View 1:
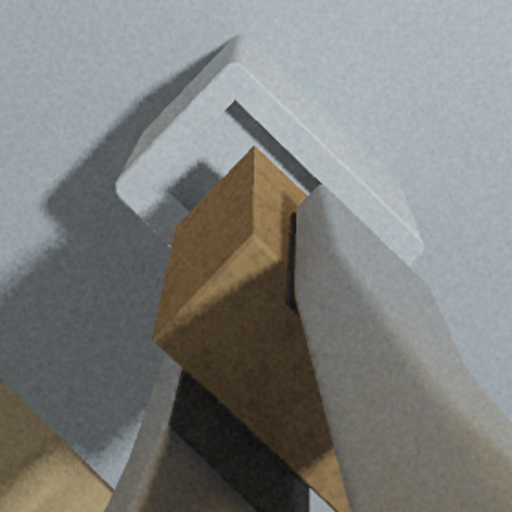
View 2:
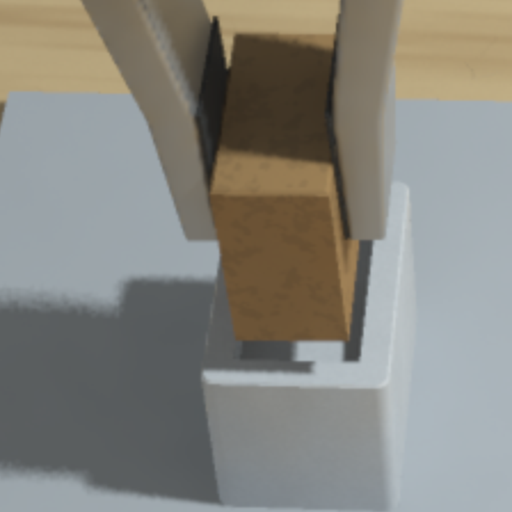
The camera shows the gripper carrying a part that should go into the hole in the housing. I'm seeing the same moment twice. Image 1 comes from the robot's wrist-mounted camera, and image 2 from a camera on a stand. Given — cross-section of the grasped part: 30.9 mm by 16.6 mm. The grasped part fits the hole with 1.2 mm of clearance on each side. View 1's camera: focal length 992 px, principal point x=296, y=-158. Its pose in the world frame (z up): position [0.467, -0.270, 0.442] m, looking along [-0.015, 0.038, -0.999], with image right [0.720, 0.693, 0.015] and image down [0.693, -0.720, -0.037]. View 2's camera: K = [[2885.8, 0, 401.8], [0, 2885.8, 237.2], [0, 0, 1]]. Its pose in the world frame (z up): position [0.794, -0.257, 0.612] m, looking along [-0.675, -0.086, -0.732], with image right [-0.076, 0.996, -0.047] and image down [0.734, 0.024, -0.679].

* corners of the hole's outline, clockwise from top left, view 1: x=235, y=99, x=387, y=247, x=303, y=337, x=150, y=188
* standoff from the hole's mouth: 8 mm
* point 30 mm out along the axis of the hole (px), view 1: x=266, y=298
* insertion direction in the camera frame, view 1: [-0.02, 0.04, 1.00]
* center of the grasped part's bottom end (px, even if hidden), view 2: x=302, y=261
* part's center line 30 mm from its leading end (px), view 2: x=282, y=126
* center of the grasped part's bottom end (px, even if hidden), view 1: x=290, y=256
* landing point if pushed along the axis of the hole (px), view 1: x=290, y=235
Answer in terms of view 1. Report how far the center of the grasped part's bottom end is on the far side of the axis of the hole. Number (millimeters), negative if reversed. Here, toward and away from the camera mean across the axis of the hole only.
3
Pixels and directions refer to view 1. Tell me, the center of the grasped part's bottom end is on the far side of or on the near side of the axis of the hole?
far side
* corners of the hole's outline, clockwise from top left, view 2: x=257, y=197, x=378, y=200, x=359, y=362, x=233, y=359
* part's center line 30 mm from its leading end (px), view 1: x=298, y=364
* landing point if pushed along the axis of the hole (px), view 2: x=306, y=299
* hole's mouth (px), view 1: x=269, y=217
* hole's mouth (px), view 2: x=307, y=278
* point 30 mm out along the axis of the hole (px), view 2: x=292, y=139
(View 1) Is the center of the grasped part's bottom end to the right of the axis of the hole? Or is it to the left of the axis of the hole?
right
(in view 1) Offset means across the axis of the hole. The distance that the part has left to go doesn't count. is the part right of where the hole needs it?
yes
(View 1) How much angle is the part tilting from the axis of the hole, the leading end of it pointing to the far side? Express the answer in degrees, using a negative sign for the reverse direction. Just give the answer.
-3
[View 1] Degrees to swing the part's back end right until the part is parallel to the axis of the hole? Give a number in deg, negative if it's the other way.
-1
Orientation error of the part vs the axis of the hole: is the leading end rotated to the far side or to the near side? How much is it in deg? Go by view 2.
far side, 2°
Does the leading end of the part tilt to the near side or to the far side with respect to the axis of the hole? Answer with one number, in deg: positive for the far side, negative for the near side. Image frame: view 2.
2
